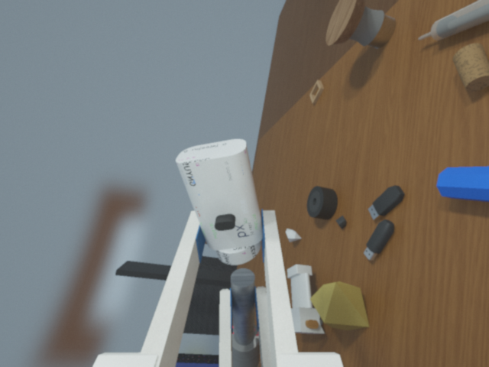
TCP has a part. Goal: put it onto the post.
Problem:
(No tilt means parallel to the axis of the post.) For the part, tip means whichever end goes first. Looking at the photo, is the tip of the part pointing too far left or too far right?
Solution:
It's pointing too far right.
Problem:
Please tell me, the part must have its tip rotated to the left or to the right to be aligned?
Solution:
To the left.
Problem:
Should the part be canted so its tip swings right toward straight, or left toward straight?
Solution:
Left
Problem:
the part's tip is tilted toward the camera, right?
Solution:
no
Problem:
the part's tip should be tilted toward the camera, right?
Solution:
yes
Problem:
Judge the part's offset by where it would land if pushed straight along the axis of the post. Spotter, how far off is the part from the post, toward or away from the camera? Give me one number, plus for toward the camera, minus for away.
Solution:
+7.0 mm
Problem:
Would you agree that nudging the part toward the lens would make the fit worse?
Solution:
Yes
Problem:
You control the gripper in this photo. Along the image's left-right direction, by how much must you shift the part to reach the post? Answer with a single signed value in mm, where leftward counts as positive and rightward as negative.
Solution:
-1.9 mm
